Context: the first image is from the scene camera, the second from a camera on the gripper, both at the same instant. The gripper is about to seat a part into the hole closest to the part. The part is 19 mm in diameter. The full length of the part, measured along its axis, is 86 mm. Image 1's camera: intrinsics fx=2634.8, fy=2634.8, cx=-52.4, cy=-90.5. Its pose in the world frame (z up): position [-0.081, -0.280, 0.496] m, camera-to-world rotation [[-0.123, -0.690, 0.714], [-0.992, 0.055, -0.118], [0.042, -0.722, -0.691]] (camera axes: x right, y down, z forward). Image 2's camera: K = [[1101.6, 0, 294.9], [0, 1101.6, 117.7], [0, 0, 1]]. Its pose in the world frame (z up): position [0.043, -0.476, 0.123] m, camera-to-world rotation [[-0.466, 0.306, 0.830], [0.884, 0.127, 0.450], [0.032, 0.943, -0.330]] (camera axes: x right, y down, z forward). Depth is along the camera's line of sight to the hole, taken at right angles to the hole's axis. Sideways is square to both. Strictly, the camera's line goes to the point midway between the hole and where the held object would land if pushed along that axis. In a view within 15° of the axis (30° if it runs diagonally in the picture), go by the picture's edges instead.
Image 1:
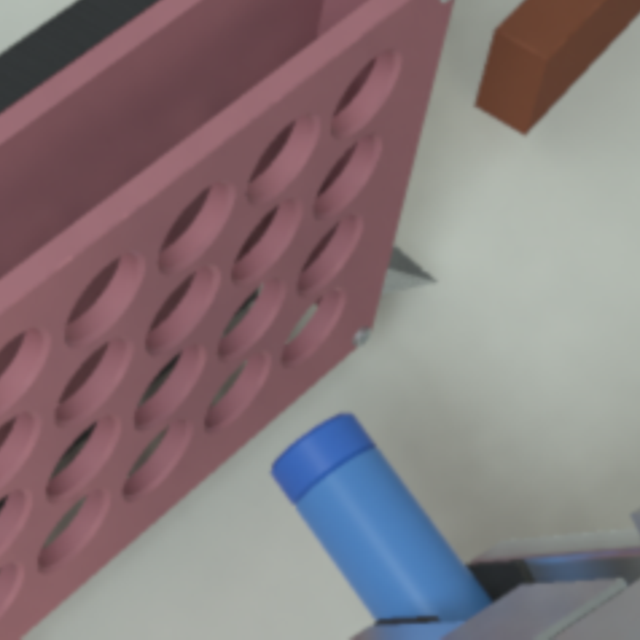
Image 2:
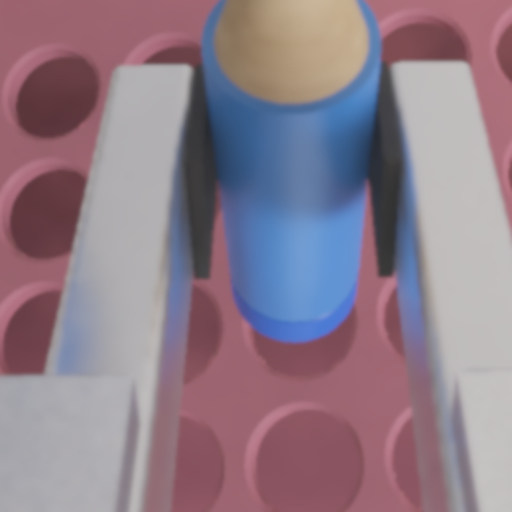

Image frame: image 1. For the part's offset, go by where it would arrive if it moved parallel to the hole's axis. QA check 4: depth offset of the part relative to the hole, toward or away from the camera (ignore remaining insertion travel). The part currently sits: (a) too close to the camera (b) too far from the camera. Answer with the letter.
a

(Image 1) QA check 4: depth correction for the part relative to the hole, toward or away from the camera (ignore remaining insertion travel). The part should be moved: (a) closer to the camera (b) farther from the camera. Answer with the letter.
b

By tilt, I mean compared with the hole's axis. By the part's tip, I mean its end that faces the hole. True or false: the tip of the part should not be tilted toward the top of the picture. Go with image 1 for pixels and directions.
True

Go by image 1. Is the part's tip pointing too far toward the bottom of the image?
No

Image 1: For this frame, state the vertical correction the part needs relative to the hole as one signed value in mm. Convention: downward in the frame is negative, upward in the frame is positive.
+4 mm

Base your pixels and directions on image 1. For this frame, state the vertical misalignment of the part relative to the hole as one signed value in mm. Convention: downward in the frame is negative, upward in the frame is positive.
-4 mm
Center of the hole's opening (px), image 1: [183, 310]
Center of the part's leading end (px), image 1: [309, 440]
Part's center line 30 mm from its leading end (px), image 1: [408, 577]
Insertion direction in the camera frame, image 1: [-0.70, -0.52, 0.50]
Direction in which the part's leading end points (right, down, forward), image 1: [-0.54, -0.74, 0.39]
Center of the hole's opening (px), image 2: [299, 322]
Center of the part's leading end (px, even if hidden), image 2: [294, 285]
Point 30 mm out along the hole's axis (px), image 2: [268, 293]
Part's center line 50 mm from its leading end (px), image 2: [292, 101]
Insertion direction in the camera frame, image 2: [0.16, 0.32, 0.93]
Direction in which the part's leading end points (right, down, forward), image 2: [0.00, 0.55, 0.84]
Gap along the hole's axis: 36 mm
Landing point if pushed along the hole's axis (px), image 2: [326, 320]
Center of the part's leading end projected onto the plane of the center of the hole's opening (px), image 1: [165, 324]
